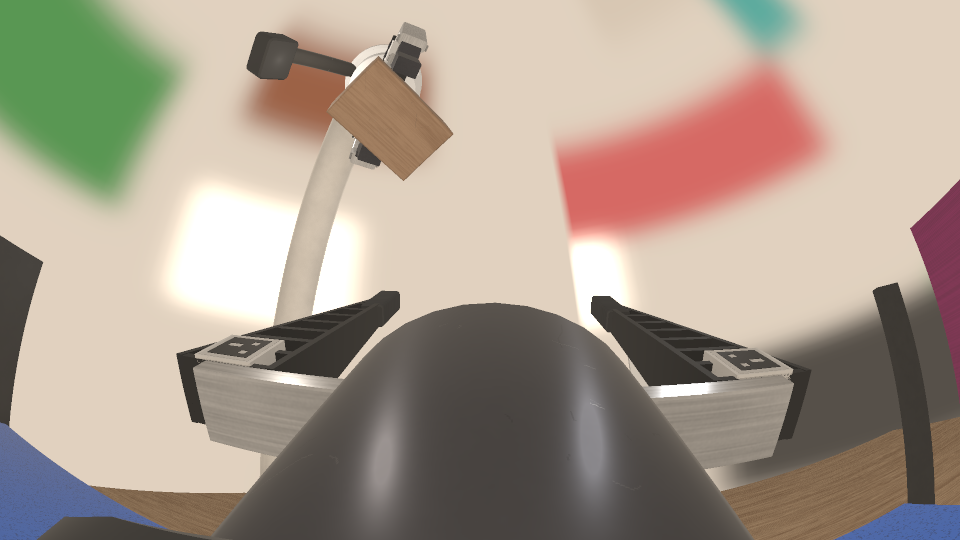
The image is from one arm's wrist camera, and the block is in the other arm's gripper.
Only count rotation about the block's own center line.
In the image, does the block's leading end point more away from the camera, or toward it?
toward

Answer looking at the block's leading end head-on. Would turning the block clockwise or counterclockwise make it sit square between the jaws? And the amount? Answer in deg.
23.8° counterclockwise
